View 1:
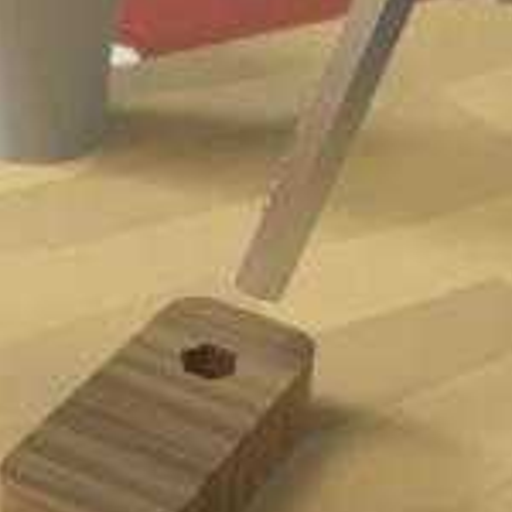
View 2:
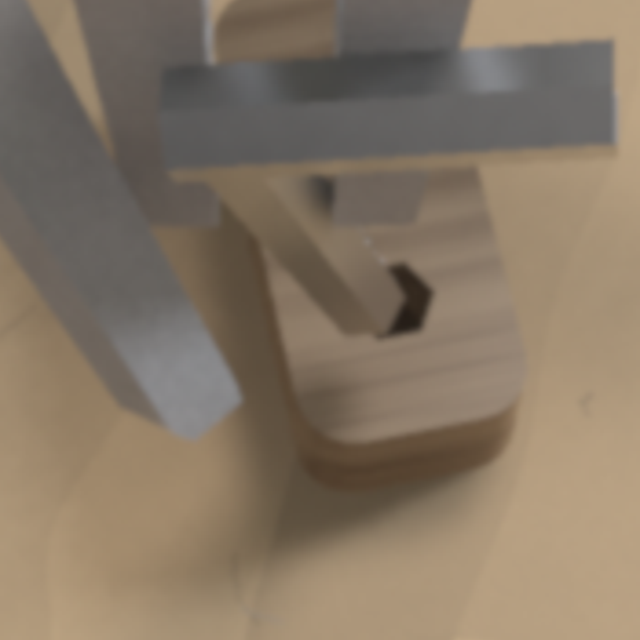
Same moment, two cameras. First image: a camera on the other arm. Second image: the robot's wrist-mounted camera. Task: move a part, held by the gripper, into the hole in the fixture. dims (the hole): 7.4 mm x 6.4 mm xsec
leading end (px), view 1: (257, 288)
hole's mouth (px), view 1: (210, 361)
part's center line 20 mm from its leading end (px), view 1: (327, 129)
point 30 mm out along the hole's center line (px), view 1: (229, 124)
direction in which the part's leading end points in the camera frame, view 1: [-0.34, 0.82, 0.46]
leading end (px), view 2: (364, 300)
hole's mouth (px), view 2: (391, 300)
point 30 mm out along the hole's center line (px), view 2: (409, 122)
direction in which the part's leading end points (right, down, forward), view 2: [0.13, -0.01, 0.99]
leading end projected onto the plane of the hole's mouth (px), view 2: (361, 347)
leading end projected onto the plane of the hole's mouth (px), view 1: (250, 356)
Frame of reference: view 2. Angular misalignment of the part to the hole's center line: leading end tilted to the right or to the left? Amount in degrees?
8 deg right
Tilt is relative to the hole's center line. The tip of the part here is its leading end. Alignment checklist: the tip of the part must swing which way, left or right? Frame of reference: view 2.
left
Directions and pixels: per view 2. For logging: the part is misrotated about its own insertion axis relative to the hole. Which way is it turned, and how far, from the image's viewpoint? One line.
clockwise 12 degrees
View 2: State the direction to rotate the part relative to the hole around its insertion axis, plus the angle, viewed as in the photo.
counterclockwise, 12°
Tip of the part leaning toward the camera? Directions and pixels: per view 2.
No
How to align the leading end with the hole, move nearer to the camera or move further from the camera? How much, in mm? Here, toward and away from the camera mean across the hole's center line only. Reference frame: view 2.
4.4 mm further
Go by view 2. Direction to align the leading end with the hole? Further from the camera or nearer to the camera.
further
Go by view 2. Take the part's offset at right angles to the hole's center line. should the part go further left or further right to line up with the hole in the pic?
further right
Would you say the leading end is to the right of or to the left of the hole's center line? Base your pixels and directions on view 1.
right
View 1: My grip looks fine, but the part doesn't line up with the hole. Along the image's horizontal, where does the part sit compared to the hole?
To the right of it.
